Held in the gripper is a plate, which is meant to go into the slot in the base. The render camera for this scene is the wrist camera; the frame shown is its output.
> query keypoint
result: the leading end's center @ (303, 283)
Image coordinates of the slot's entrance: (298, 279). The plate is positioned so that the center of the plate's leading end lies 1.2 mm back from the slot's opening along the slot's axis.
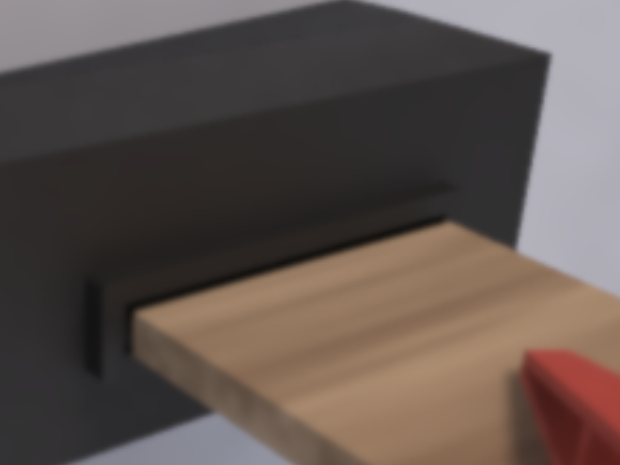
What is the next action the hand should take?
It's lined up and straight, so push it straight in.

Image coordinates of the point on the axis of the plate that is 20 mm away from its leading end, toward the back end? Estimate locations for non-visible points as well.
(423, 348)

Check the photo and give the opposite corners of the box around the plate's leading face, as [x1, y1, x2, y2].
[132, 222, 449, 354]

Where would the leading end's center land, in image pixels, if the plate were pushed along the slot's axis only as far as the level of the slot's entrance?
(296, 279)

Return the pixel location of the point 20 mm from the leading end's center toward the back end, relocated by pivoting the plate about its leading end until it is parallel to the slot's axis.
(424, 346)
